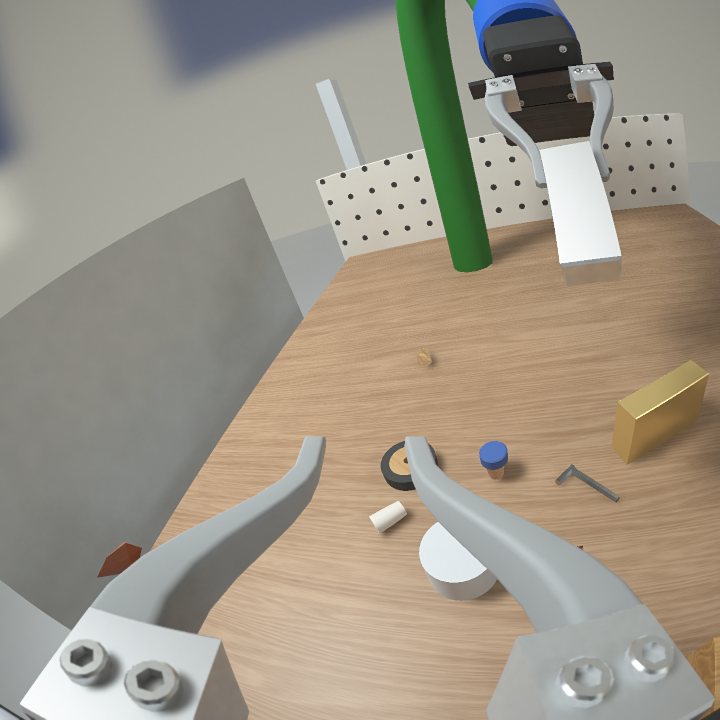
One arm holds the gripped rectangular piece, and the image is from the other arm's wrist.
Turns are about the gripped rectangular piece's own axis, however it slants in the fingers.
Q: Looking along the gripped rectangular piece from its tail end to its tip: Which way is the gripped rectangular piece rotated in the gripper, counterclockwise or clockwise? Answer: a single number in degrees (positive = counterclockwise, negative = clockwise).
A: -5
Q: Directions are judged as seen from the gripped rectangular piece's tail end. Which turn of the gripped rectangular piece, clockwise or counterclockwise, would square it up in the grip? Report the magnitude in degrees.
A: 5° counterclockwise
